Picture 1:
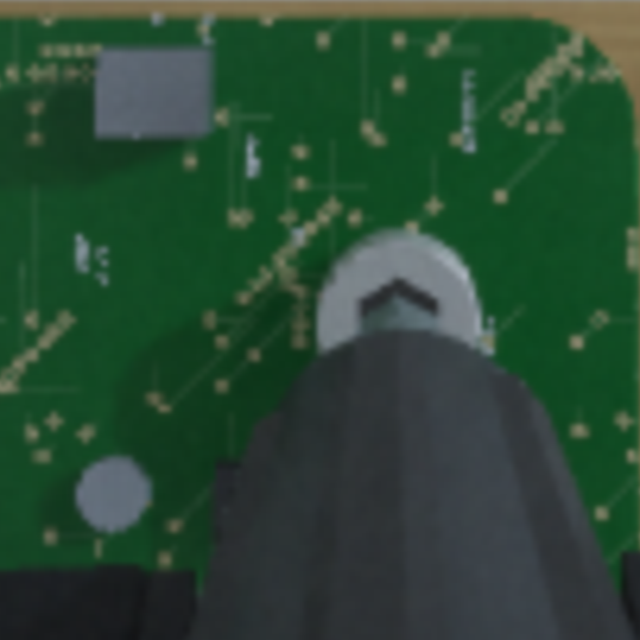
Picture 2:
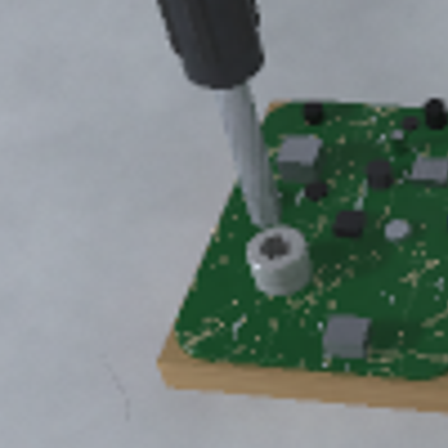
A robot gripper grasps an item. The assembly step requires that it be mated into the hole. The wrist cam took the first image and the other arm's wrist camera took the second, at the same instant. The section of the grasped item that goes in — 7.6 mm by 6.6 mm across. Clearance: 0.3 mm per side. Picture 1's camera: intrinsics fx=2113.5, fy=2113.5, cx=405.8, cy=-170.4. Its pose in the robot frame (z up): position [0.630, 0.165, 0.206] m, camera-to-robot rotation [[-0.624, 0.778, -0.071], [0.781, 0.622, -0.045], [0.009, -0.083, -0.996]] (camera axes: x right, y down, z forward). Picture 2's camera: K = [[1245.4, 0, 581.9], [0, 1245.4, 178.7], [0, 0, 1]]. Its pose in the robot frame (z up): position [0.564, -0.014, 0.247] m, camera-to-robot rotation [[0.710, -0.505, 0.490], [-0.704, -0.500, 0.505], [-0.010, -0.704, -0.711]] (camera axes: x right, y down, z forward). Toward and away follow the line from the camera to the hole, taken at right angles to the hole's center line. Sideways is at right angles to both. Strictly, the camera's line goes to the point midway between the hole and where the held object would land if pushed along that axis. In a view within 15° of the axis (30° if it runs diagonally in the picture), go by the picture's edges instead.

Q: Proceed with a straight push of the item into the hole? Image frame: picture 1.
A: Not yet. Twist the item 2° clockwise, as seen from its rear end. Then slide it straight in.

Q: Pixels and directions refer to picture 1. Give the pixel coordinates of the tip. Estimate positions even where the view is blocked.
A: (399, 342)

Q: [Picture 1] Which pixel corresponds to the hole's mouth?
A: (398, 325)

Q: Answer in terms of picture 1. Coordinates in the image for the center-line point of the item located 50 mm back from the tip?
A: (403, 482)

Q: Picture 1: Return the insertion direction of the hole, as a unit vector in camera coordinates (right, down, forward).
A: [-0.01, 0.08, 1.00]

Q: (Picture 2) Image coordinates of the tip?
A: (267, 217)

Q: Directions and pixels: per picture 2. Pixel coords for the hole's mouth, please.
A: (276, 246)

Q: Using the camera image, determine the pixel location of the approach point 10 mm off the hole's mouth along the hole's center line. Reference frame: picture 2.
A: (268, 218)

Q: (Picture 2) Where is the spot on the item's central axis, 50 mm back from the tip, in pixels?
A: (221, 53)

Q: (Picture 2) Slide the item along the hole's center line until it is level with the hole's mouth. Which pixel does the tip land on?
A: (275, 247)

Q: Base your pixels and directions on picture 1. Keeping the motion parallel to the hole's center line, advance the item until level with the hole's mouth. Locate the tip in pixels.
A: (398, 323)
